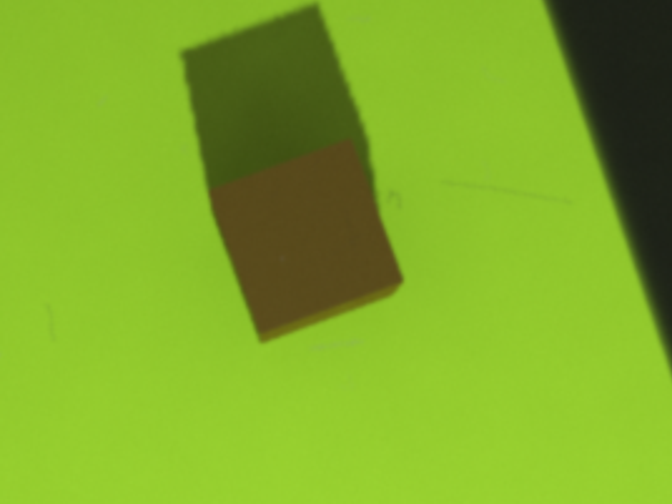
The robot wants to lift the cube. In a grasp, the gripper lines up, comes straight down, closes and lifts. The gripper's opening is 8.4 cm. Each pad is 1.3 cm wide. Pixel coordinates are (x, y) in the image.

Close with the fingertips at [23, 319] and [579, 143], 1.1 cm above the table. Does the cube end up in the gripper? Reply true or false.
true
